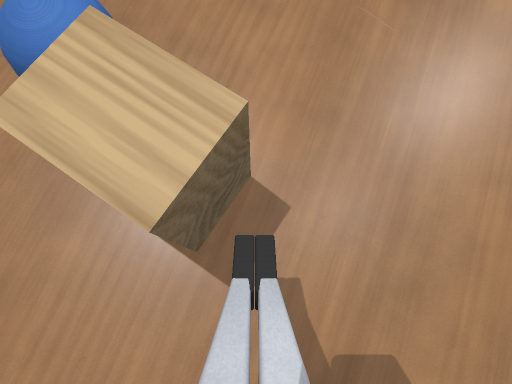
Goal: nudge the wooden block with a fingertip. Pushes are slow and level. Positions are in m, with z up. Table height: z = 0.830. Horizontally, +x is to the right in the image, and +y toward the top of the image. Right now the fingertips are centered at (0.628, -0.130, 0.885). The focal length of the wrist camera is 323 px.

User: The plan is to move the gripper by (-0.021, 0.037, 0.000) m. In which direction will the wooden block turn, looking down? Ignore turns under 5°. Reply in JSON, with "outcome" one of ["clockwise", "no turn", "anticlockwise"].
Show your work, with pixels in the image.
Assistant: The push goes from (254, 244) to (200, 146).
In the image, it goes mostly up.
The center of mass is at (154, 153). Projected to the push's height, it's at (141, 138).
The push's line passes right of the center of mass.
Pushing up, right of the center of mass, turns it counterclockwise.
Answer: {"outcome": "anticlockwise"}

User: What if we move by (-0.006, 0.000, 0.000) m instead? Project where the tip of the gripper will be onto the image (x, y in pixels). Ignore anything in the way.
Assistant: (236, 244)

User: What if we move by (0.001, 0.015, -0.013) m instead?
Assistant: (258, 210)

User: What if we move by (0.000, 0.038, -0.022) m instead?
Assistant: (254, 163)
